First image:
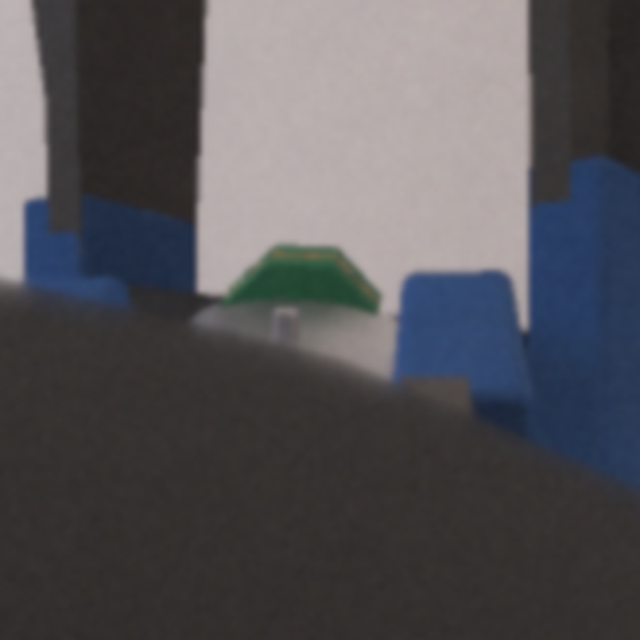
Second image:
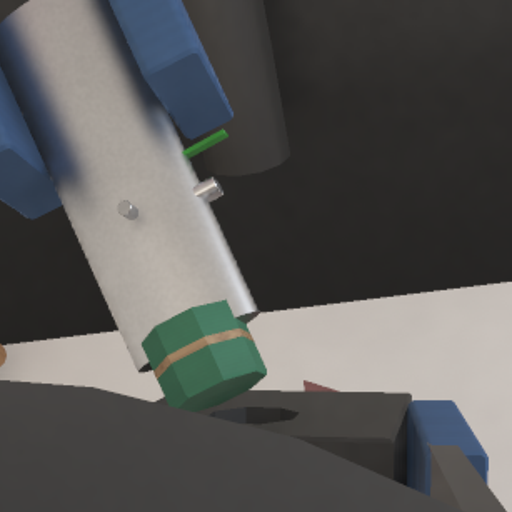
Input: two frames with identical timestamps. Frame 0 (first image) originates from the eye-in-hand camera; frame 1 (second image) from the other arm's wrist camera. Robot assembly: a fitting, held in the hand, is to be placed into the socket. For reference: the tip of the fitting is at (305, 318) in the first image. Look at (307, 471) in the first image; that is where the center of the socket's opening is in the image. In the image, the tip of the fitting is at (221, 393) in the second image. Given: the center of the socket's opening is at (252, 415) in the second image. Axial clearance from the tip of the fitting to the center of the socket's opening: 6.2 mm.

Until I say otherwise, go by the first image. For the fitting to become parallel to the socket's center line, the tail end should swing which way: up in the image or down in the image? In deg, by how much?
Up, 14°
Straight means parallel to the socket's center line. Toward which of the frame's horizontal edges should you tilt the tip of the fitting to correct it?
Toward the bottom edge
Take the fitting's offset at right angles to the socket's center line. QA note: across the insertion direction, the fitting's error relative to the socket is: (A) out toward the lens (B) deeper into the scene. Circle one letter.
A
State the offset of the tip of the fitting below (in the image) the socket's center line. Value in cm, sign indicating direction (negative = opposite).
-1.5
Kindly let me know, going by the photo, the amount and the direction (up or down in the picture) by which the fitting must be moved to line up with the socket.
Down, 15 mm
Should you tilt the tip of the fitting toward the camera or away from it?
toward
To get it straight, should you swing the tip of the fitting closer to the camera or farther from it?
closer
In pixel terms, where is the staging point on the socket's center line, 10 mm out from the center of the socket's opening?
(258, 470)
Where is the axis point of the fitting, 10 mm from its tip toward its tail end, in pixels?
(298, 340)
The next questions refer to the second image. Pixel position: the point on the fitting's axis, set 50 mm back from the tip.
(89, 103)
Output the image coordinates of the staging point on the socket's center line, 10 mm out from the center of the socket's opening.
(250, 356)
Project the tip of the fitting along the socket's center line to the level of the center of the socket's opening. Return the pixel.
(223, 433)
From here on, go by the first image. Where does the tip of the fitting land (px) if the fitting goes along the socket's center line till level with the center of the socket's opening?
(335, 323)
